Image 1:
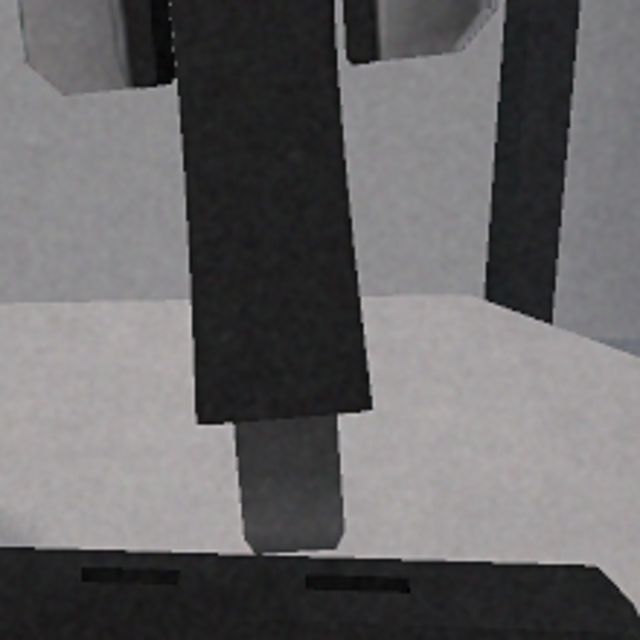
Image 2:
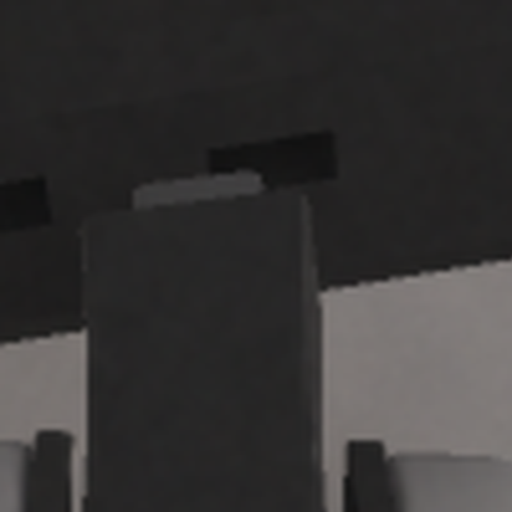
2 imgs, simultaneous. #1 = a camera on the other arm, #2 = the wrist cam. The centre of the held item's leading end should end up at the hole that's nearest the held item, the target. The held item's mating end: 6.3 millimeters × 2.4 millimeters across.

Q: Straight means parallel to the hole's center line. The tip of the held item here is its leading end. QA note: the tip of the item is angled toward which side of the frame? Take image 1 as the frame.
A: Right
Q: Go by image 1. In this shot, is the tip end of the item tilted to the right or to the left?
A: It's tilted to the right.
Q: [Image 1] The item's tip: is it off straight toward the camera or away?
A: Toward, by 2°.
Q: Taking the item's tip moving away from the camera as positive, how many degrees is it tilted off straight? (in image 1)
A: -2°
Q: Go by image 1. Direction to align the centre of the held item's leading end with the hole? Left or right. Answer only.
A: right
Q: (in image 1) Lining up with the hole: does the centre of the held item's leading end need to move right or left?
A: right
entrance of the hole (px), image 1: [357, 583]
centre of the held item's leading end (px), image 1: [295, 547]
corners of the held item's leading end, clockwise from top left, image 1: [256, 545], [335, 539], [336, 549], [255, 555]
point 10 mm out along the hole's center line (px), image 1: [365, 430]
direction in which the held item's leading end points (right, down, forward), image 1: [0.11, 0.93, 0.34]
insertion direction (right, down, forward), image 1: [0.00, 0.92, 0.39]
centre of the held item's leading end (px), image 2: [200, 195]
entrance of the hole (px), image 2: [272, 164]
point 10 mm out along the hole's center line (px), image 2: [304, 250]
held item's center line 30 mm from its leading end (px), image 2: [208, 504]
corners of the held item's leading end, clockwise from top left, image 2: [146, 184], [248, 171], [253, 207], [152, 220]
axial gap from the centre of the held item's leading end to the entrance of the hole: 2 mm
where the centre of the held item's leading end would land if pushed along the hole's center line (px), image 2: [194, 176]
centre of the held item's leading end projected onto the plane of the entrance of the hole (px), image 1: [294, 581]
